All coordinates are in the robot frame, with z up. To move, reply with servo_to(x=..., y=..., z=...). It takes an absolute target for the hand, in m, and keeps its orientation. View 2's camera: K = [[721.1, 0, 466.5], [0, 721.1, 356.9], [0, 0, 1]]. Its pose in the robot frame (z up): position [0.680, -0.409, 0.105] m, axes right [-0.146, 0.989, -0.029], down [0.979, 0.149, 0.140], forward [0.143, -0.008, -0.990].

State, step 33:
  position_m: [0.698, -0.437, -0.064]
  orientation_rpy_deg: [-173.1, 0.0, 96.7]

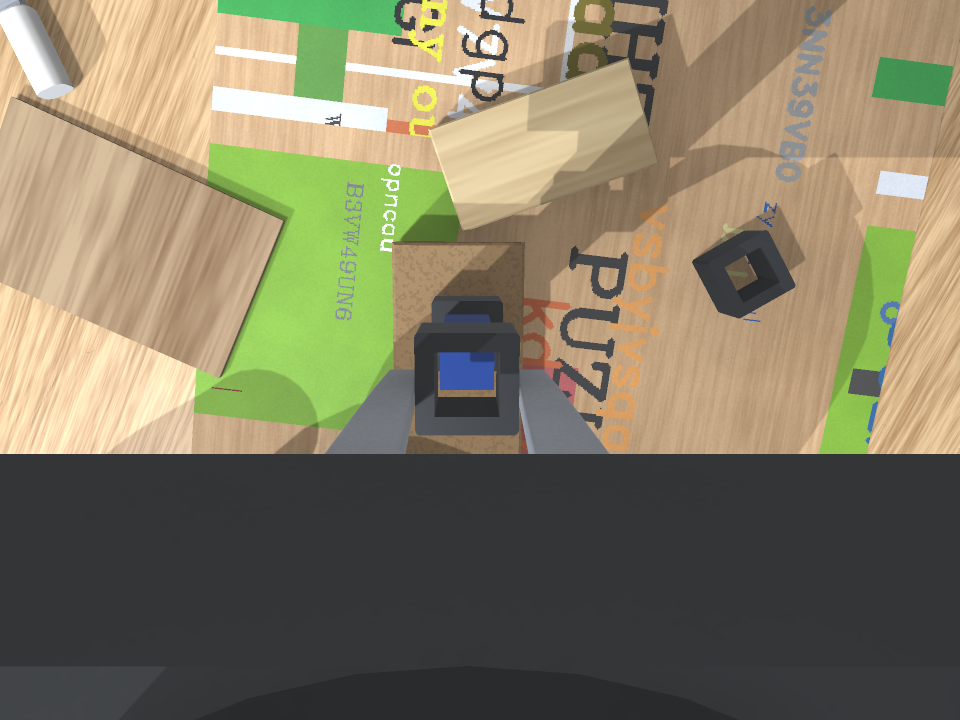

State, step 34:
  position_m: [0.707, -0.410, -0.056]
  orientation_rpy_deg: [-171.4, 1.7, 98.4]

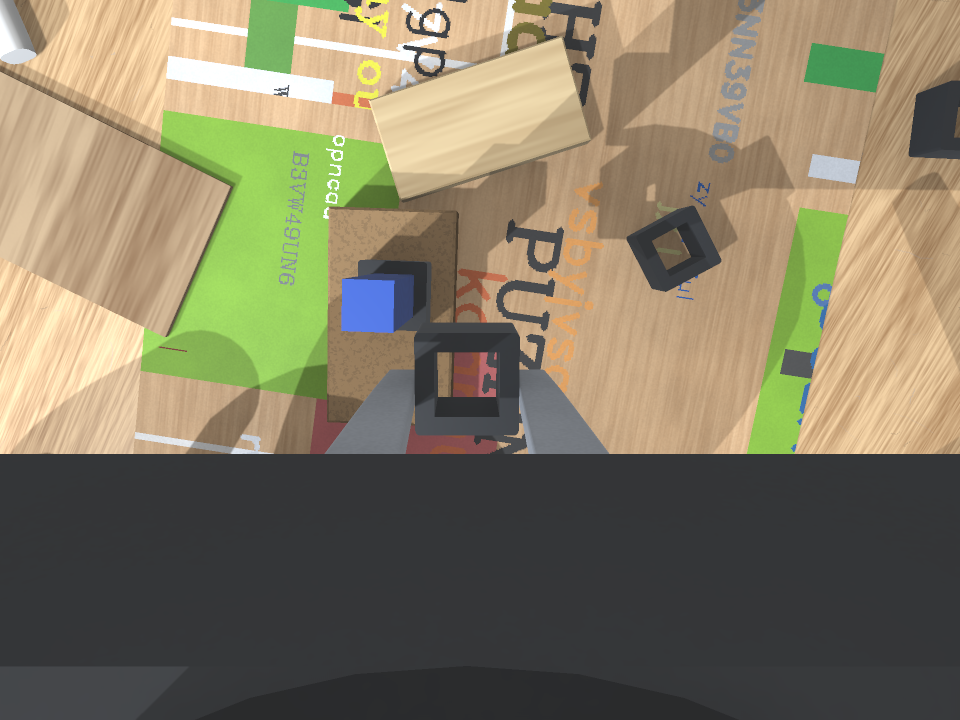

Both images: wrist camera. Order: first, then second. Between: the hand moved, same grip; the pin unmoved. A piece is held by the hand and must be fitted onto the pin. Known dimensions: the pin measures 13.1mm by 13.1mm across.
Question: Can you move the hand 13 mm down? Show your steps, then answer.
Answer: Now at [0.707, -0.410, -0.056]
Move by [0.000, 0.000, -0.013]
x: 0.707 + 0.000 = 0.707
y: -0.410 + 0.000 = -0.410
z: -0.056 - 0.013 = -0.069
Final answer: servo_to(x=0.707, y=-0.410, z=-0.069)

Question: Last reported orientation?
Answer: [-171.4, 1.7, 98.4]
